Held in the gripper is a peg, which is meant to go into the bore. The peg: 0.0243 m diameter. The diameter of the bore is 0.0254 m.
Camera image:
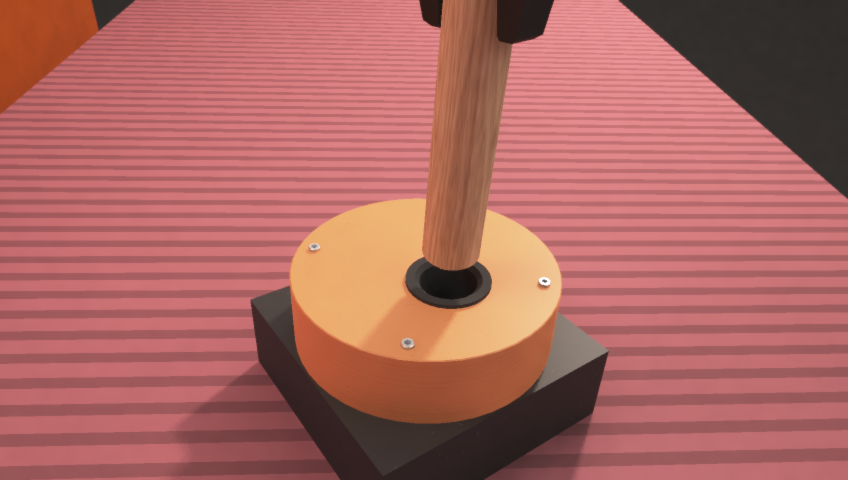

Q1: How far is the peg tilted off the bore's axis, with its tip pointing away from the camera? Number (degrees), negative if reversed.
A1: 5

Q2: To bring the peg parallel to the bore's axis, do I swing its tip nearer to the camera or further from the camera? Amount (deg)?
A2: 5° nearer

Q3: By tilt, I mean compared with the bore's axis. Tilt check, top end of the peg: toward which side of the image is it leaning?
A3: Right

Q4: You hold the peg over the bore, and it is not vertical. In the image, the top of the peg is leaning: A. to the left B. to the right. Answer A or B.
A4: B
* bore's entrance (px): [448, 277]
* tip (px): [450, 254]
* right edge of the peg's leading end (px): [474, 256]
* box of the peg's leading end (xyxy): [426, 239, 474, 270]
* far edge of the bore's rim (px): [449, 260]
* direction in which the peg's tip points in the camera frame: [-0.07, 0.77, 0.63]
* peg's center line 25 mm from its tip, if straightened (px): [454, 203]
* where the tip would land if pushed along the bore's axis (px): [448, 277]
